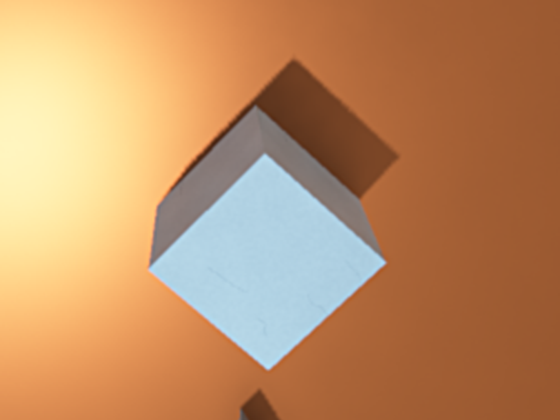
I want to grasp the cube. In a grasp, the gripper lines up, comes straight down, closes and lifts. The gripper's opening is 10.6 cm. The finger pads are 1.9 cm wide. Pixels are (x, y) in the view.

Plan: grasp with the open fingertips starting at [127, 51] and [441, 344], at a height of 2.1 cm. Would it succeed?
Yes.
